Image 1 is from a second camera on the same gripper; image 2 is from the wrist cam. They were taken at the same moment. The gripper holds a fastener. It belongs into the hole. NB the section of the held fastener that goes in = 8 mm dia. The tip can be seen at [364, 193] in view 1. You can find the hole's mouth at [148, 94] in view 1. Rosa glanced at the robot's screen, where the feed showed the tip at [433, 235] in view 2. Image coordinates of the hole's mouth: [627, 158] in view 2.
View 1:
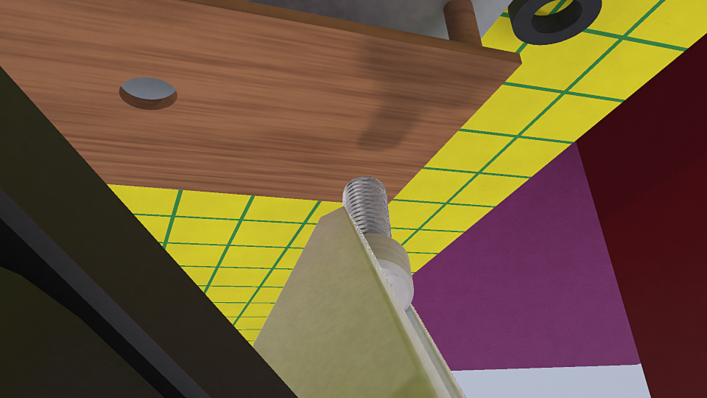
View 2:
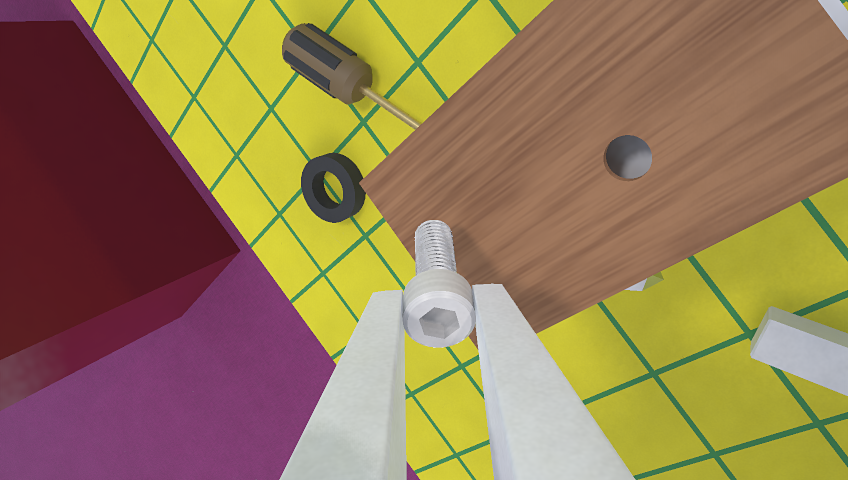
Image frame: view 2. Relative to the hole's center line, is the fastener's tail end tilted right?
Yes

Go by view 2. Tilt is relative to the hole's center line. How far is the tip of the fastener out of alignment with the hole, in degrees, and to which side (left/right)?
30.4 degrees, left

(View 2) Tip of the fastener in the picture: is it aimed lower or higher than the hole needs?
higher

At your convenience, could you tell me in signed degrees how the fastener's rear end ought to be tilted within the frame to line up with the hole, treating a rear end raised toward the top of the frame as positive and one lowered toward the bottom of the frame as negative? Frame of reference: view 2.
+9.9°

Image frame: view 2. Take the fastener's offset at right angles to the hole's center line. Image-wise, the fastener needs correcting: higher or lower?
Higher

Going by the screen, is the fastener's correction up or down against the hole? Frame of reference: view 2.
The correction is up on the screen.

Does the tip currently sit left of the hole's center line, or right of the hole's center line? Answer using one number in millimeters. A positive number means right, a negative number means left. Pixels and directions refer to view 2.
-35.1

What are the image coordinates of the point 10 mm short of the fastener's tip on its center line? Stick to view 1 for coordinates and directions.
[366, 225]

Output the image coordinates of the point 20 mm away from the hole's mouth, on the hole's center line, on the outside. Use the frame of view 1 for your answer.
[144, 213]

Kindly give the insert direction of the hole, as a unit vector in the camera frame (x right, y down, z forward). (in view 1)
[-0.10, -0.89, 0.43]

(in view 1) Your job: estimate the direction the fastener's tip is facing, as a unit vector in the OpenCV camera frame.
[-0.02, -0.53, 0.85]

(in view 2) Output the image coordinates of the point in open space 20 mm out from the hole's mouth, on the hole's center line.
[600, 186]

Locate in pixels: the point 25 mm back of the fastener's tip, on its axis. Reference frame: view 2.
[438, 311]

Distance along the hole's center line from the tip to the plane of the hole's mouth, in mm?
8.7 mm

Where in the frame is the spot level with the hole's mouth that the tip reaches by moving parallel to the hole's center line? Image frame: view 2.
[452, 222]

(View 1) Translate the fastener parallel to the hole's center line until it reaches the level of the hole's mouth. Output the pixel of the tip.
[359, 151]

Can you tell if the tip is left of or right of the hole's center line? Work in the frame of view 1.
Right
